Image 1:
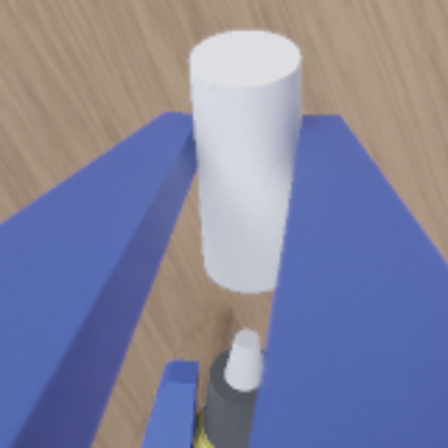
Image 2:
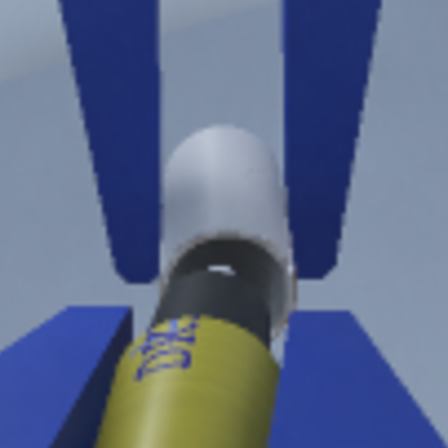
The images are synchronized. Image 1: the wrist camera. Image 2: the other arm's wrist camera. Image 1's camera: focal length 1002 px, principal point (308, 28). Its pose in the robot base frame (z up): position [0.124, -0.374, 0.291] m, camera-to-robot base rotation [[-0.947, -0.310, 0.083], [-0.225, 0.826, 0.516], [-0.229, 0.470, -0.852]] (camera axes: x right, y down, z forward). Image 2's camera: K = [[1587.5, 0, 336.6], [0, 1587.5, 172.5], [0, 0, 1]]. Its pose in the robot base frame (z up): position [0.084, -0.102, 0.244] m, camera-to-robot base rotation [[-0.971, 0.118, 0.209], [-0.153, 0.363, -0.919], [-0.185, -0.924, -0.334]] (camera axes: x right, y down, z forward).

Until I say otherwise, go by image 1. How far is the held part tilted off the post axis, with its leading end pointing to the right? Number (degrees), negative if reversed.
5

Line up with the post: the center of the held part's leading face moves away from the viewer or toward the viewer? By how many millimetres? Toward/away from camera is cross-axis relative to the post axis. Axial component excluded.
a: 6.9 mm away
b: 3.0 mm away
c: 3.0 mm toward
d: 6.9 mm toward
d

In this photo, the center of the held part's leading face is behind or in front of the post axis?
behind

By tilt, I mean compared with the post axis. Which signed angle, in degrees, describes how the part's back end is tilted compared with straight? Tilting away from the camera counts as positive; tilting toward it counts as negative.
+4°

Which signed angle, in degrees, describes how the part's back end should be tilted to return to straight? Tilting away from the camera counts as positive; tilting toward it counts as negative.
-4°
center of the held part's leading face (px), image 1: (253, 258)
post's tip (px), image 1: (247, 338)
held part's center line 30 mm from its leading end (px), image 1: (246, 101)
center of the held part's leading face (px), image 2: (227, 293)
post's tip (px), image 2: (220, 281)
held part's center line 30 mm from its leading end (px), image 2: (224, 201)
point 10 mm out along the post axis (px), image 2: (227, 240)
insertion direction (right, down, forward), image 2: [-0.02, 0.39, -0.92]
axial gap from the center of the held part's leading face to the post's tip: 10.8 mm
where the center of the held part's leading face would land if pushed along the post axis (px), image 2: (219, 340)
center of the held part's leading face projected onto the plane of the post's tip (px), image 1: (249, 305)

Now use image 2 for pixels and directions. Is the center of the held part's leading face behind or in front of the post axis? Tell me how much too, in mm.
behind, 6.8 mm

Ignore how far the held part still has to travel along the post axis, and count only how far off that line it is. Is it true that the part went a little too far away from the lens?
Yes
